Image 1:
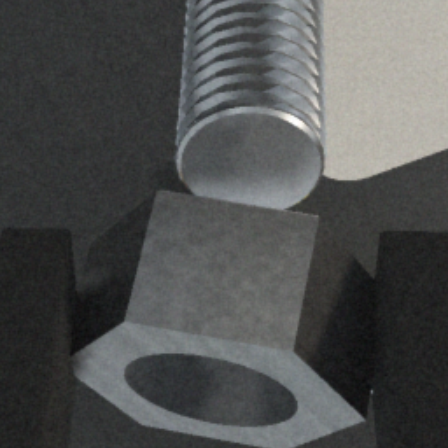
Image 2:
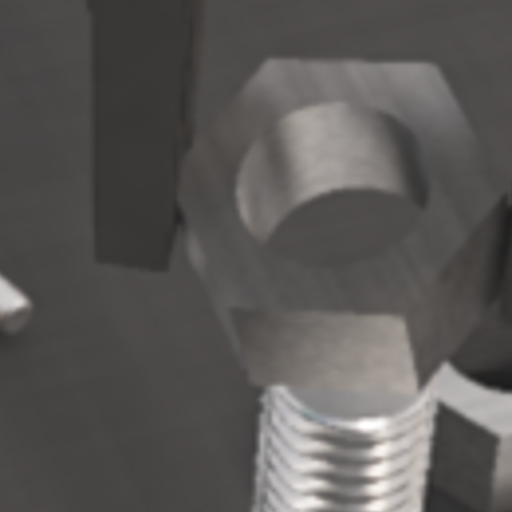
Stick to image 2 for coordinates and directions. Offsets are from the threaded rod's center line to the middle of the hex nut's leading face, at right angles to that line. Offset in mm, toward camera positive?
0.8 mm
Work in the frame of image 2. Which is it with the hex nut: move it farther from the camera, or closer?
Move it farther from the camera, 0.8 mm.
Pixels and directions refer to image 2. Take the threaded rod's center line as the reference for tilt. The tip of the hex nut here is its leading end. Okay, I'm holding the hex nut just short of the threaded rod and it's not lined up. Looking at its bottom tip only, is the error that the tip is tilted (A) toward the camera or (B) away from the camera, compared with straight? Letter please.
B
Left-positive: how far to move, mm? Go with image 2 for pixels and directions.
-1.0 mm
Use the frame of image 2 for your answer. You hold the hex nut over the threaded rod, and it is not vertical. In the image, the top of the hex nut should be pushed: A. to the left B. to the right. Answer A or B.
B
